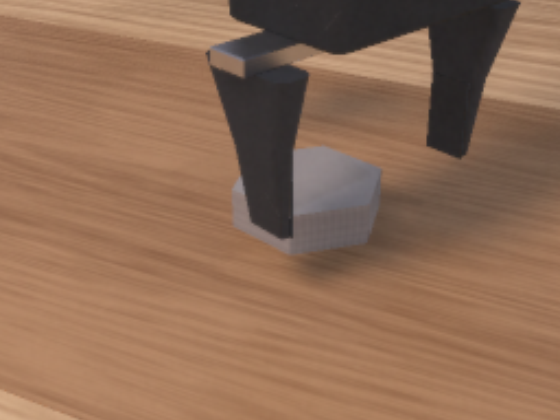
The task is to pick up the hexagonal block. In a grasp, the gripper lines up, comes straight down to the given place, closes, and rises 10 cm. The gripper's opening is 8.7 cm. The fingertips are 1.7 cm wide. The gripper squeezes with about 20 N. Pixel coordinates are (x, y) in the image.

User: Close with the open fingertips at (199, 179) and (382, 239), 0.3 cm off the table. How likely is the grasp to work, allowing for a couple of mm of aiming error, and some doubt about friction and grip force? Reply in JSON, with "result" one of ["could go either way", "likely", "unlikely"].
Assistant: {"result": "likely"}
